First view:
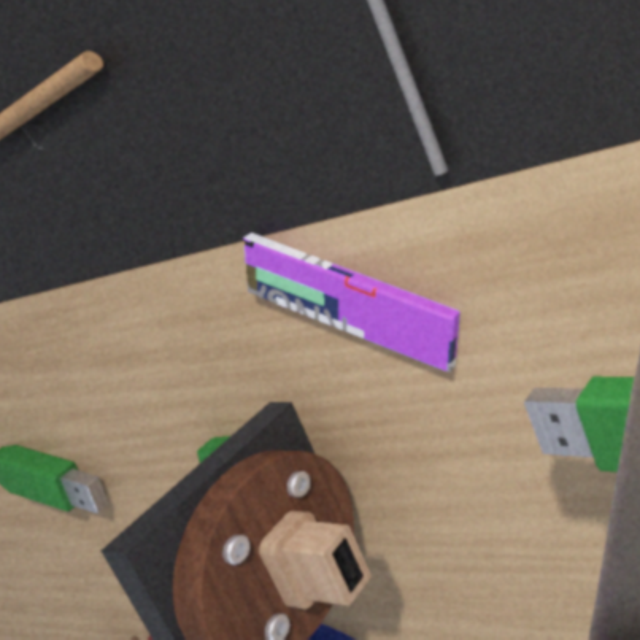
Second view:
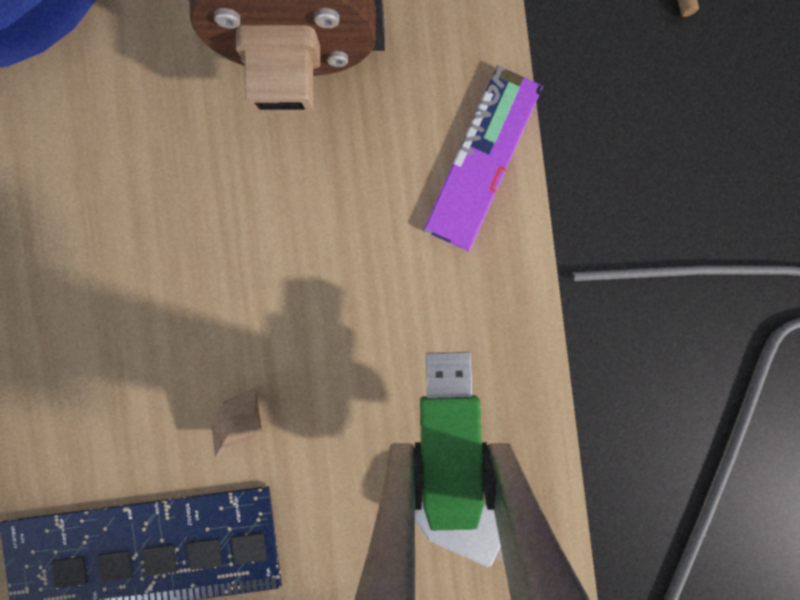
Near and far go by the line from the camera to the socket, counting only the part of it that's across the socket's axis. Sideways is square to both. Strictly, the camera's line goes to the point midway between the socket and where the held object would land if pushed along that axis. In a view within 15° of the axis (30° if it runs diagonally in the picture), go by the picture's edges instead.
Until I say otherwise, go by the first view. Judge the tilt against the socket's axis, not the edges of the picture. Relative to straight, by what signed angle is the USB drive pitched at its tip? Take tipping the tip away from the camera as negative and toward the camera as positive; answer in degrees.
-2.7°
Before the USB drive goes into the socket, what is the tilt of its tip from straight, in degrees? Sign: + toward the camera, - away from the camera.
-2.7°
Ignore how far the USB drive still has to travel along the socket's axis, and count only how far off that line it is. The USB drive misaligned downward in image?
No
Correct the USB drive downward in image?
Yes
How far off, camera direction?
32.4 mm too close to the camera.
